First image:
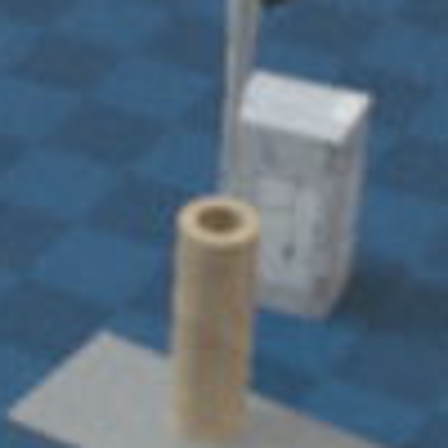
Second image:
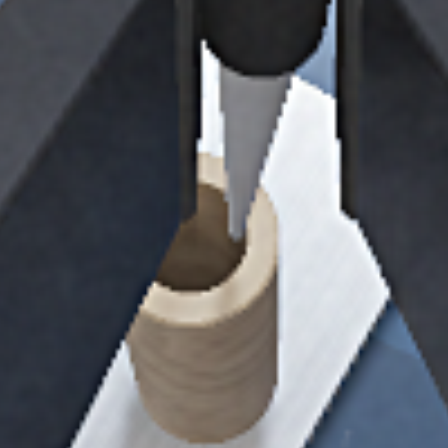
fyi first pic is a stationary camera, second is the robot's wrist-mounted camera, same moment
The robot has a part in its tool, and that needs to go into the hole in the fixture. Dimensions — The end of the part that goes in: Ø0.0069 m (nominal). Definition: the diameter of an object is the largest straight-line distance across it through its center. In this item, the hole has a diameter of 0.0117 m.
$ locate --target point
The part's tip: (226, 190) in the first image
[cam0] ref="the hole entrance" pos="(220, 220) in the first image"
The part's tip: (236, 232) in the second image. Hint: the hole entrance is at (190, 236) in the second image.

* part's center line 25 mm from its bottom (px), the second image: (246, 152)

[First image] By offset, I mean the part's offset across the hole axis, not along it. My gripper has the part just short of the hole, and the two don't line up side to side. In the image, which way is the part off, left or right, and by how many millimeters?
Right, 1 mm
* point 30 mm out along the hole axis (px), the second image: (178, 131)
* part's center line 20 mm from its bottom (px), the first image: (234, 110)

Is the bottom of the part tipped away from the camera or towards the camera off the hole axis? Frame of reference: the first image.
towards
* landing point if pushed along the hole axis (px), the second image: (237, 247)

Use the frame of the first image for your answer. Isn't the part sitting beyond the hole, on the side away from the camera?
Yes

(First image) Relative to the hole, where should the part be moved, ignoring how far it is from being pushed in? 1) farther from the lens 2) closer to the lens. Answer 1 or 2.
2
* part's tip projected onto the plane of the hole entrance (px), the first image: (225, 208)

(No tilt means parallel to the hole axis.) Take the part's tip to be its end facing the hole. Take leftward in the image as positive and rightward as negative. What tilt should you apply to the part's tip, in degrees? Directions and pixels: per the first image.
-1.5°

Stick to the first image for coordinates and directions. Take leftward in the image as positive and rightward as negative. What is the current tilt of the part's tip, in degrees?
1.5°
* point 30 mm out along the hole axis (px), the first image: (227, 102)

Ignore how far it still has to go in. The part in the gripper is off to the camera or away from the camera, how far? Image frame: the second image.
To the camera, 2 mm.

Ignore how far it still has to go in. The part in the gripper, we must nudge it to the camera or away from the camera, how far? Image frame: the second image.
Away from the camera, 2 mm.
